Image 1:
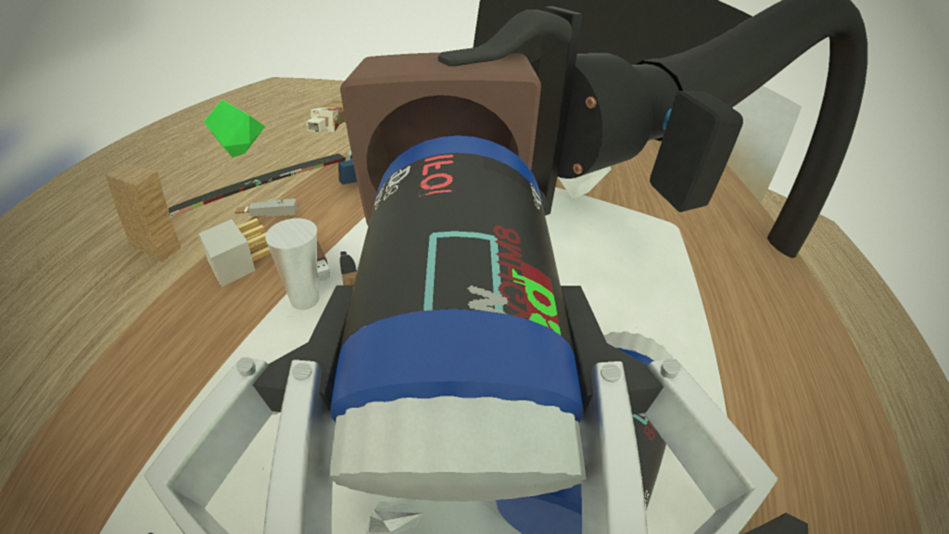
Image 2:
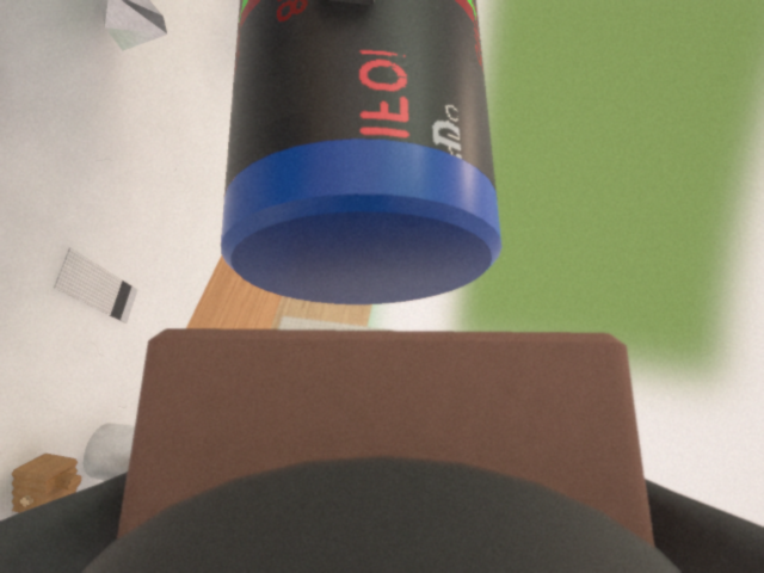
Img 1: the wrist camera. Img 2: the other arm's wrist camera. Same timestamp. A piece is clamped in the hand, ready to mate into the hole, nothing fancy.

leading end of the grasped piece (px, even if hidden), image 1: x=458, y=203
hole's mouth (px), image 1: x=442, y=167
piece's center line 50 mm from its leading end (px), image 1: x=457, y=330
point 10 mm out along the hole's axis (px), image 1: x=441, y=181
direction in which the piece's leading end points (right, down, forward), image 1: [-0.03, -0.75, 0.66]
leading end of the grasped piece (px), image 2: x=362, y=268
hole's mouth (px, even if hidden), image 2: x=377, y=367
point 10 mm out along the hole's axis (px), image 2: x=378, y=319
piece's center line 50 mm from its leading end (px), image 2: x=360, y=65
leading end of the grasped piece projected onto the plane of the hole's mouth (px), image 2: x=360, y=362
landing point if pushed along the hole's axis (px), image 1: x=459, y=173
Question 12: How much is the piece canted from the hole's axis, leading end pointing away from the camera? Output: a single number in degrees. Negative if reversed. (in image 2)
0
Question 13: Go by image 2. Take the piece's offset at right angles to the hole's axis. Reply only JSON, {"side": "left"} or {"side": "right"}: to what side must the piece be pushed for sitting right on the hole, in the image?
{"side": "right"}
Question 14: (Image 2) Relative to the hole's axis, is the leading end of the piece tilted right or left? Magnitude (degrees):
right, 2°
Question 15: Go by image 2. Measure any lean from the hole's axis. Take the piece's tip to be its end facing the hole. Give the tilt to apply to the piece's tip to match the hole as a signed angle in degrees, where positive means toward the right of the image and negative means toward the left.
-2°
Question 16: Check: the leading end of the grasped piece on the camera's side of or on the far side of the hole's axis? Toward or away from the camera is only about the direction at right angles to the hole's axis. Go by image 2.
camera's side
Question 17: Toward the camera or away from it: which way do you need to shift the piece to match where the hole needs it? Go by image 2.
Away
